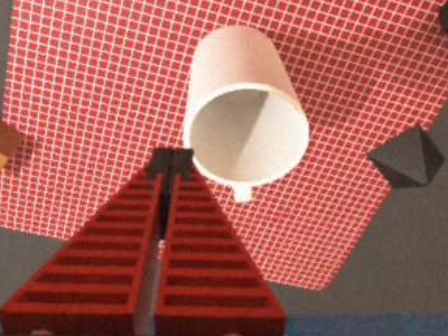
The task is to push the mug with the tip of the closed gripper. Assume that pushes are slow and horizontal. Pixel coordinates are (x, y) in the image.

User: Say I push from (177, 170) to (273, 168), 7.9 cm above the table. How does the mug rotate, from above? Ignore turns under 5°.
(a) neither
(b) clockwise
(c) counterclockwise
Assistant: c
